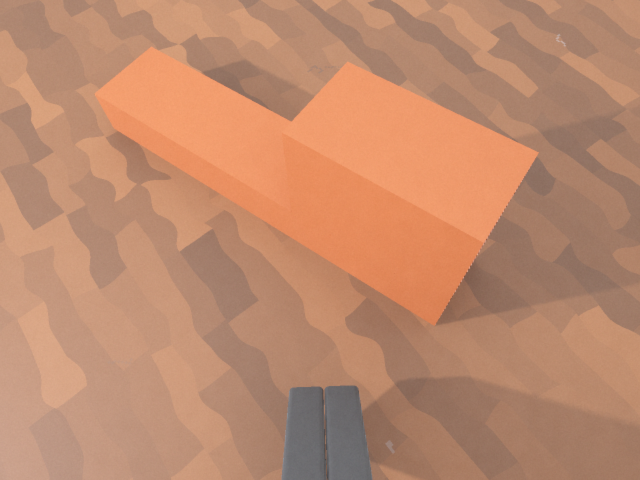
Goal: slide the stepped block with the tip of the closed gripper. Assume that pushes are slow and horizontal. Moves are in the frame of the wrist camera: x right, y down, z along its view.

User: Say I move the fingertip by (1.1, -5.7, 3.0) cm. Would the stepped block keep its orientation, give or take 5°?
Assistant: No.

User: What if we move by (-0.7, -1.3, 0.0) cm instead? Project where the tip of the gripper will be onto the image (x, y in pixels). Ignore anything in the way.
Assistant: (298, 362)
